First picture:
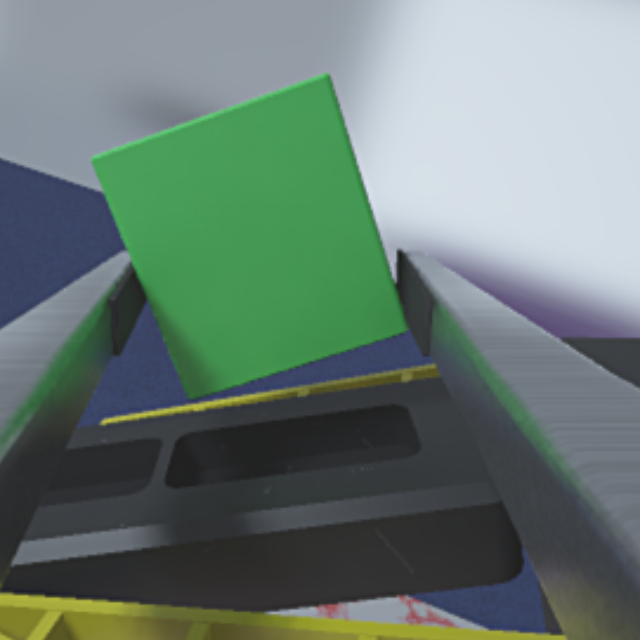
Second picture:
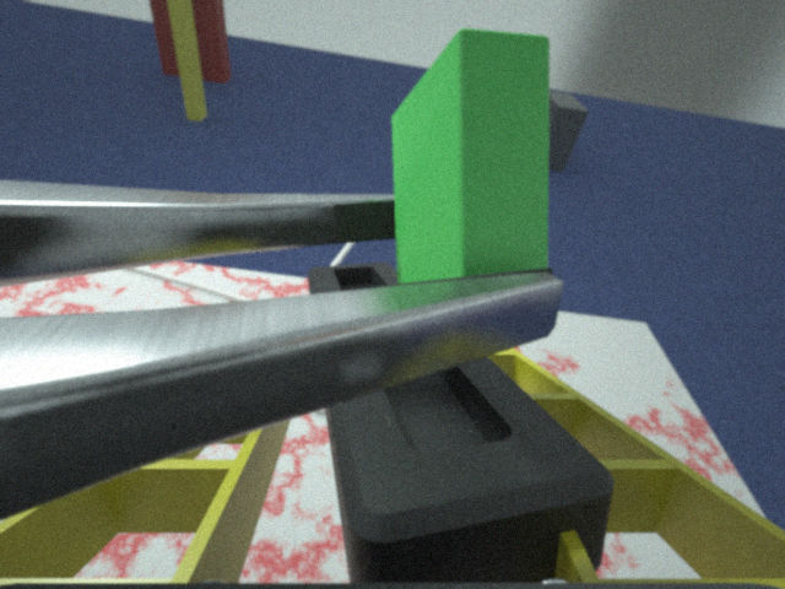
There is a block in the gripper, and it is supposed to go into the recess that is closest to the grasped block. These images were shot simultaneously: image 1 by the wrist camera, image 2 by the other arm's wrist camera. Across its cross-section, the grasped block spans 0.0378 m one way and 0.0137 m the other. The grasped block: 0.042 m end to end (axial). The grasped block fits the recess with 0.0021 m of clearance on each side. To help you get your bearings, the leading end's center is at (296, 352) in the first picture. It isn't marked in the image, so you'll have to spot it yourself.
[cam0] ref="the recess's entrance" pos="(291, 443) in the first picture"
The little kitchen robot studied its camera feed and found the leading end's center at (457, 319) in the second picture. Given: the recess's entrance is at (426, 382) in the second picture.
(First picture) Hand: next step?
Swing the block's tail end 10° right and 2° toward the camera, pivoting on its leading end. Move the block 4 mm left and 5 mm toward the camera. Then push it straight in.
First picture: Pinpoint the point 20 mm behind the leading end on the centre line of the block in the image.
(257, 244)
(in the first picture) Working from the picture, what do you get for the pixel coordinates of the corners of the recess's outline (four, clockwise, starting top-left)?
(177, 433), (406, 402), (425, 455), (161, 490)
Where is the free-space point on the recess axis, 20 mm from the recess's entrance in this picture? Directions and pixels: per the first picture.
(272, 334)
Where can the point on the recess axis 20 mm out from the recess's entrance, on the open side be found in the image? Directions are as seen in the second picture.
(427, 287)
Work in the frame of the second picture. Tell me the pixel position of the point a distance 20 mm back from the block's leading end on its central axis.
(455, 211)
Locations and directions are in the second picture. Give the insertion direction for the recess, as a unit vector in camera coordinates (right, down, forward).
[0.02, 0.96, 0.28]
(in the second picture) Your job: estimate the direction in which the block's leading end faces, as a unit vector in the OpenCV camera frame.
[0.03, 0.99, 0.12]
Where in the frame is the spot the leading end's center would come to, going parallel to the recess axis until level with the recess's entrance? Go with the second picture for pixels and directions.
(455, 387)
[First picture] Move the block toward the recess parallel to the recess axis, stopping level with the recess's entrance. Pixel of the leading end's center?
(308, 426)
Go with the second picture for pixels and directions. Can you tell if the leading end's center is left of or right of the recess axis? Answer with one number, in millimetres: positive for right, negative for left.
6
